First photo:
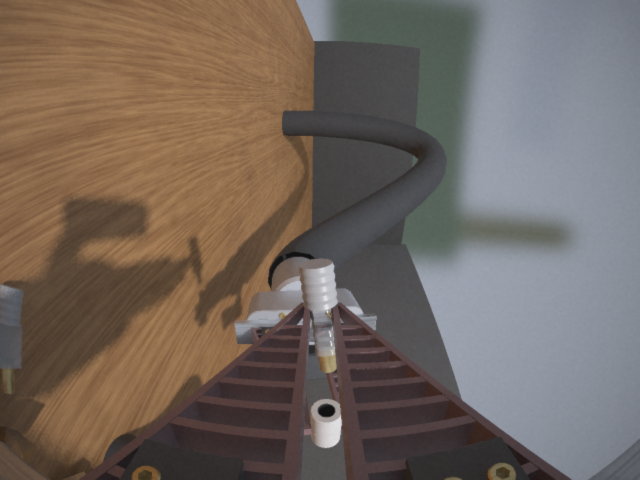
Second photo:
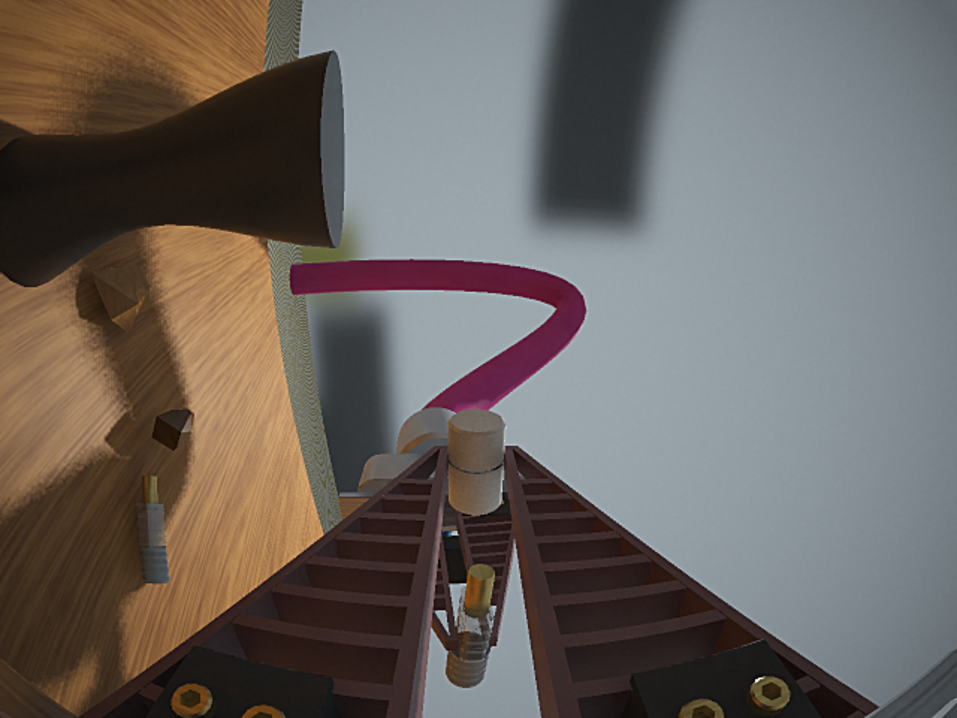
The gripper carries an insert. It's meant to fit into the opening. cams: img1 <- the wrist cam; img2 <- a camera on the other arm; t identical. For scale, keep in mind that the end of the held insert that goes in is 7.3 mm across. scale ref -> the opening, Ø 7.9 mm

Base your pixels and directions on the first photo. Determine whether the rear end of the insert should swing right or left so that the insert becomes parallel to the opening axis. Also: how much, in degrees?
right, 7°
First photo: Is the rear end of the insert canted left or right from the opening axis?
left
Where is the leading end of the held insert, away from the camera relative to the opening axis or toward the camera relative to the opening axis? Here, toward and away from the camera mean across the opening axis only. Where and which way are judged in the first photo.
away
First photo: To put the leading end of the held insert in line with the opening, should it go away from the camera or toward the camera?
toward
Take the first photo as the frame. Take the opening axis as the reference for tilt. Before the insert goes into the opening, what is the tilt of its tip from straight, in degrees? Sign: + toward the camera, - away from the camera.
+7°
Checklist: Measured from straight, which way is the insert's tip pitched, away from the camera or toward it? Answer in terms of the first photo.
The tip is pitched 7° toward the camera.
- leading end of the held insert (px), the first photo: (328, 367)
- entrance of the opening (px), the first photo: (326, 410)
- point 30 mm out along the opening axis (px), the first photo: (328, 364)
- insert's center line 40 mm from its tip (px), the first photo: (317, 281)
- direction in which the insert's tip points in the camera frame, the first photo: [0.11, 0.97, 0.21]
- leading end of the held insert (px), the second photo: (481, 571)
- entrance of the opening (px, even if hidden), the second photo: (475, 499)
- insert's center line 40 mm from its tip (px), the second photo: (466, 662)
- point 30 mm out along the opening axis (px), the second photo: (473, 575)
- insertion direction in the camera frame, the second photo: [0.02, -0.95, -0.30]
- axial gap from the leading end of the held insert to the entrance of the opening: 17.4 mm
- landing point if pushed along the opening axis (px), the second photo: (483, 524)
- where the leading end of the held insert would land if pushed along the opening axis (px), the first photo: (327, 392)
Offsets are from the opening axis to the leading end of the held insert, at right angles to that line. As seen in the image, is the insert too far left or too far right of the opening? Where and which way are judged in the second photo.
Too far right
